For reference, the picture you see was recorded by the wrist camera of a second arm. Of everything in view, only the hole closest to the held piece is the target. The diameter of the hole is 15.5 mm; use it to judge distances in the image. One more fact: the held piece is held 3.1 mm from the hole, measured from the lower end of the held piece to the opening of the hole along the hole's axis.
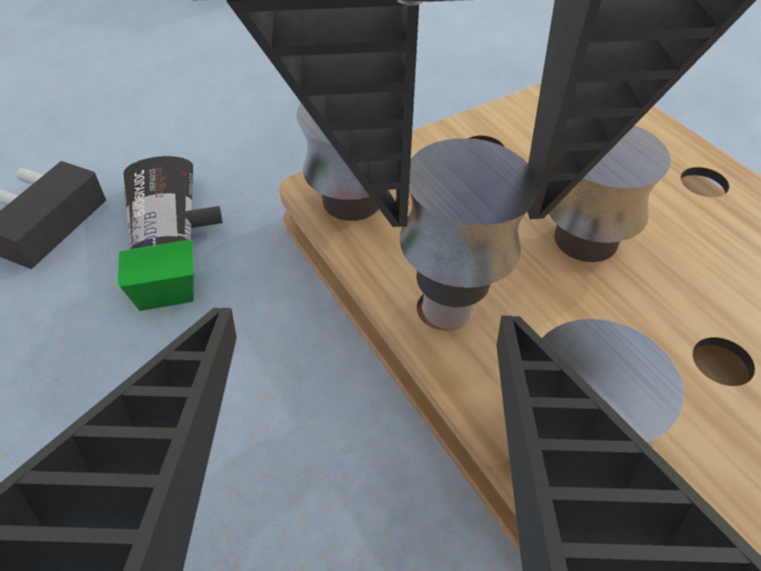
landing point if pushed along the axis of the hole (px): [446, 317]
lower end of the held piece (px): [447, 310]
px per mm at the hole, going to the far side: 2.8
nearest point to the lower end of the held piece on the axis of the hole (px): [445, 301]
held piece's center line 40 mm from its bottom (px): [468, 198]

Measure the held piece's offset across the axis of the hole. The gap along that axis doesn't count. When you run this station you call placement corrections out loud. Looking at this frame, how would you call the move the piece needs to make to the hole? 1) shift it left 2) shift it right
1

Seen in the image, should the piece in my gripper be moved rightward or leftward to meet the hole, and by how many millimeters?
Leftward, 1 mm
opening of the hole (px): [444, 308]
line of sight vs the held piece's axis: 40.0°

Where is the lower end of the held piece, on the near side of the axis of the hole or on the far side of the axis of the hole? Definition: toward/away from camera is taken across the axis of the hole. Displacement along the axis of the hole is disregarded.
near side

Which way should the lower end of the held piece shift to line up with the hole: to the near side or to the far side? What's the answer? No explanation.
far side

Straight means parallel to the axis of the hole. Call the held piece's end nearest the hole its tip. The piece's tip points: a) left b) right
a
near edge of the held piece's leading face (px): [445, 328]
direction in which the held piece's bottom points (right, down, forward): [-0.05, 0.66, 0.75]
